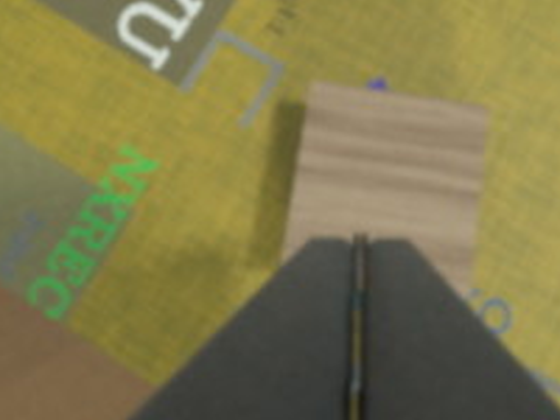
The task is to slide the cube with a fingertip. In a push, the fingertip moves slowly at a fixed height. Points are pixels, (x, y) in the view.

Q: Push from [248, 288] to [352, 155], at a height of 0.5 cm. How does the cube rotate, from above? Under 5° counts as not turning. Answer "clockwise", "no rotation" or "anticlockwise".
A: clockwise
